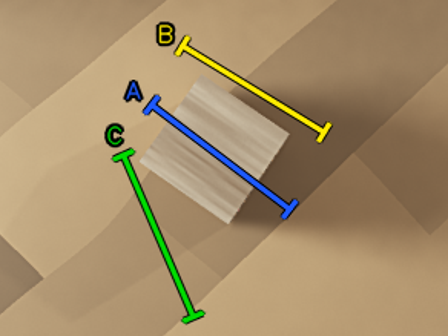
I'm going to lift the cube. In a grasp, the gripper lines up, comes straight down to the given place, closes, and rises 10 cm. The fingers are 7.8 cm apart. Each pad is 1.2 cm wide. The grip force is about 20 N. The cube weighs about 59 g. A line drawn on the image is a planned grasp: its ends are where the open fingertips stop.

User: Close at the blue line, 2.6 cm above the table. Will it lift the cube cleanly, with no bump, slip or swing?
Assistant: Yes
